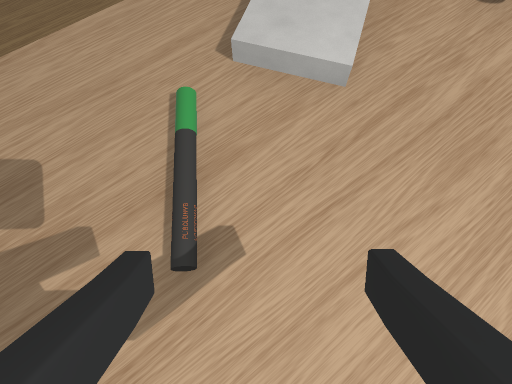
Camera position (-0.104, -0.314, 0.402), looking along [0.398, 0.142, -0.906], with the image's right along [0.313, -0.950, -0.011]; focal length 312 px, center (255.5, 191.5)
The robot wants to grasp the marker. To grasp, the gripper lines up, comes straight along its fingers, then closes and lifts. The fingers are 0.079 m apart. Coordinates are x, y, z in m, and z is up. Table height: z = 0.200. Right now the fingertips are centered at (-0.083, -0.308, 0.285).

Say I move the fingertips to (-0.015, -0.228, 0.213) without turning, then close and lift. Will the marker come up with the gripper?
Yes.

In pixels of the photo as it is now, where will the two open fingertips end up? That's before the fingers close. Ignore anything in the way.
(125, 162) and (237, 161)
